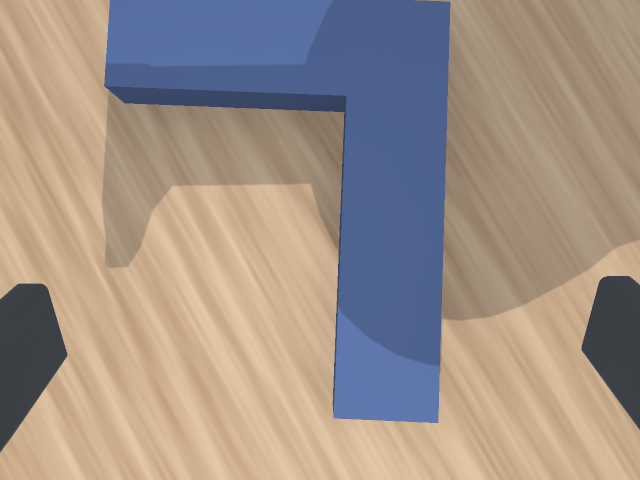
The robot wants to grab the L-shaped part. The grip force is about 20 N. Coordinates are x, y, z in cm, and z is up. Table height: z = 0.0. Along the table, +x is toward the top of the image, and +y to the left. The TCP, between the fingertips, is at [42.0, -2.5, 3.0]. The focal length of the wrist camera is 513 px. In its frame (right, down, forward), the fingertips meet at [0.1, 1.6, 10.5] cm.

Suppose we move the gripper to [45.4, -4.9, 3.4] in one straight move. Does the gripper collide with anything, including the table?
No

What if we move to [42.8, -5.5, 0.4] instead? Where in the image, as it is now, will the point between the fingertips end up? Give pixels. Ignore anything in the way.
[441, 277]
